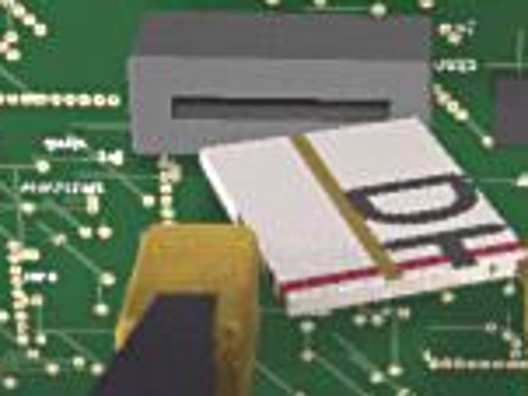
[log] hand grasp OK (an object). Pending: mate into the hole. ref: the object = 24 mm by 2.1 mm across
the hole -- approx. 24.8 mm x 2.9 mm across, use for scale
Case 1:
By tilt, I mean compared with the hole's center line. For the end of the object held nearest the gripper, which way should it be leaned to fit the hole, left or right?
left
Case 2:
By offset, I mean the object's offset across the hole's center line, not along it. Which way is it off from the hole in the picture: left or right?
Right
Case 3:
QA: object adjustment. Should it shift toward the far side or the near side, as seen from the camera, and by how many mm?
Far side, 3 mm
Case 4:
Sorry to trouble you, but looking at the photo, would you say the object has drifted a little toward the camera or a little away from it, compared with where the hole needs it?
toward
